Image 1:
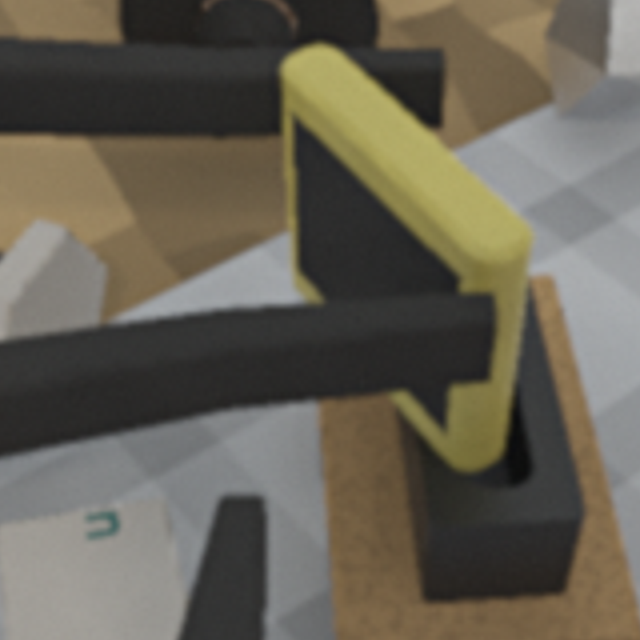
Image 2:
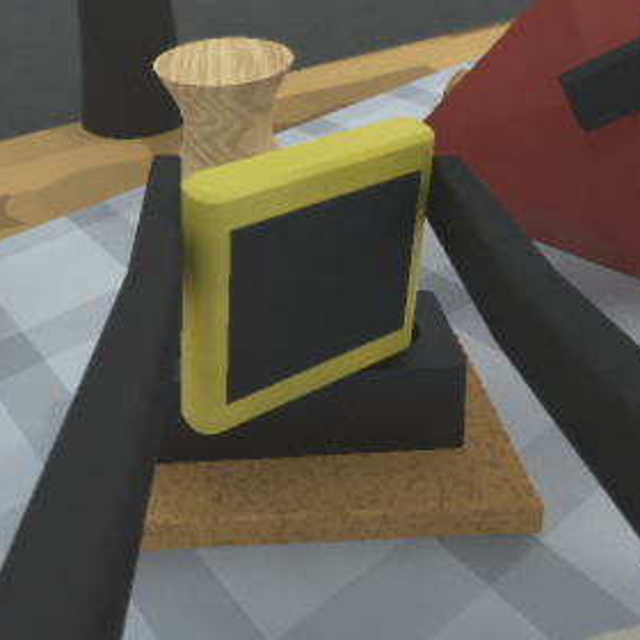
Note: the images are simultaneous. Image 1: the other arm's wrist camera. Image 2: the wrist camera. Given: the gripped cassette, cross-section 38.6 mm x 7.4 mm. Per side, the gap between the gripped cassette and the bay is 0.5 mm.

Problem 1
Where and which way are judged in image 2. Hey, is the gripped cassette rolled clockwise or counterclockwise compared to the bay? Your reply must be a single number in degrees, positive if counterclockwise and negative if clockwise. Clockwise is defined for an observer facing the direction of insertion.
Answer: 30
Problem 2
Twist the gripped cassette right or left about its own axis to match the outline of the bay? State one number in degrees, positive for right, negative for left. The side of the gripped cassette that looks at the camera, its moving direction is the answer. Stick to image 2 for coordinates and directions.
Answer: -30
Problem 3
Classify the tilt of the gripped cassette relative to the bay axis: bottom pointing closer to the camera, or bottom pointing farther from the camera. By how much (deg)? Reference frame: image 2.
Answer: farther, 1°
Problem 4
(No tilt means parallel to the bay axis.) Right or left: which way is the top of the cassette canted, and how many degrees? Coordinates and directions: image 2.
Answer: Right, 5 degrees
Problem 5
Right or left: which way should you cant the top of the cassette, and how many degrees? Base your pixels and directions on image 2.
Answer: Left, 5 degrees
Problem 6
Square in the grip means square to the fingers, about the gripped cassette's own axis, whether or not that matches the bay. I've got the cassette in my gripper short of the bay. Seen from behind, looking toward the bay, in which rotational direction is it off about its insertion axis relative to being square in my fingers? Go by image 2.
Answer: Counter-clockwise
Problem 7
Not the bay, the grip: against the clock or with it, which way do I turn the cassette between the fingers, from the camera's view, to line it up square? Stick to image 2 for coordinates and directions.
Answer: with
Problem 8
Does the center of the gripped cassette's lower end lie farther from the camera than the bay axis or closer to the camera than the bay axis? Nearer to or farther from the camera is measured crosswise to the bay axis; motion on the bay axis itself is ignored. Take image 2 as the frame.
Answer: closer
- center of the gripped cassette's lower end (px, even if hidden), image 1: (392, 362)
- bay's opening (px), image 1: (479, 365)
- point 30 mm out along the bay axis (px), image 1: (501, 175)
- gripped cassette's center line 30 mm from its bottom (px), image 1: (399, 184)
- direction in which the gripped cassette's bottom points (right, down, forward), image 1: [0.04, 0.66, 0.75]
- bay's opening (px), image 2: (291, 334)
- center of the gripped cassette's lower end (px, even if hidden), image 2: (301, 376)
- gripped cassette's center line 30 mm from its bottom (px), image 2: (313, 194)
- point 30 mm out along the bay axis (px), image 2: (283, 164)
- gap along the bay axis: 1.3 mm
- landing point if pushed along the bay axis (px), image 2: (302, 384)
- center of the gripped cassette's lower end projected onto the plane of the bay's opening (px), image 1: (391, 370)
